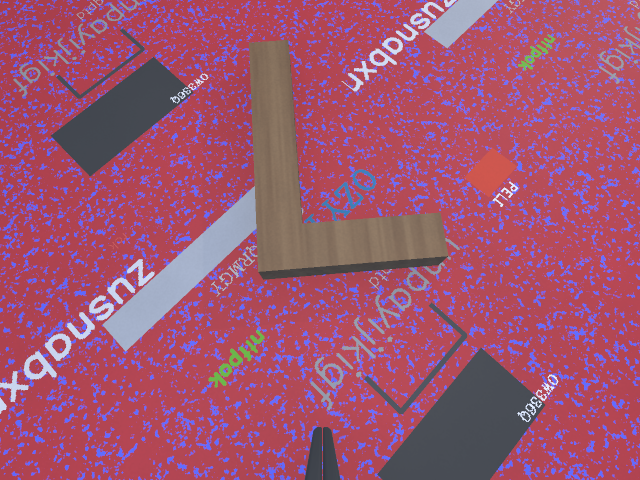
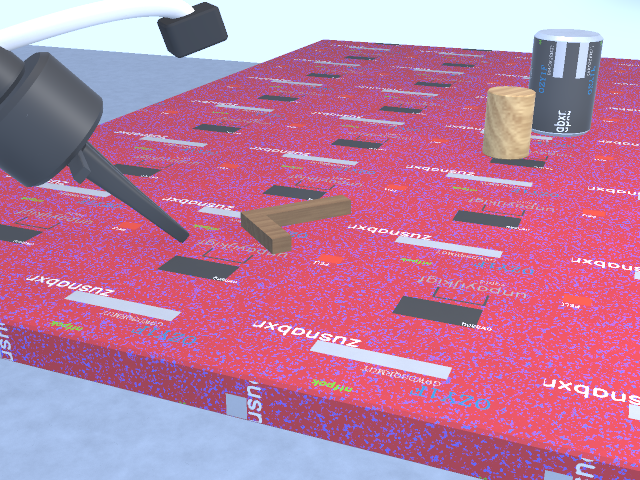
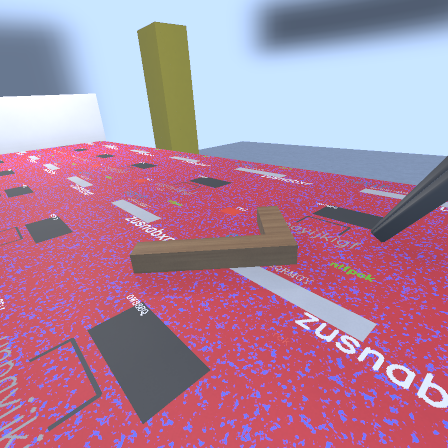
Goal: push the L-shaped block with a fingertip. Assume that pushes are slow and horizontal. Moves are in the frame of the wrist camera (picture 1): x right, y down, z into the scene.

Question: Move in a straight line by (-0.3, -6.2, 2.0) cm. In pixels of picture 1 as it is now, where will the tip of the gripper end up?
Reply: (313, 232)

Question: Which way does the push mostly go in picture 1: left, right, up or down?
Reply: up

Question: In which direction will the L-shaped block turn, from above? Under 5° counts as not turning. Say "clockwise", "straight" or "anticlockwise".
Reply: straight

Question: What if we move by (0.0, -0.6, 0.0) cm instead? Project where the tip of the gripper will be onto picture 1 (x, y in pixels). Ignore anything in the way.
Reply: (322, 415)
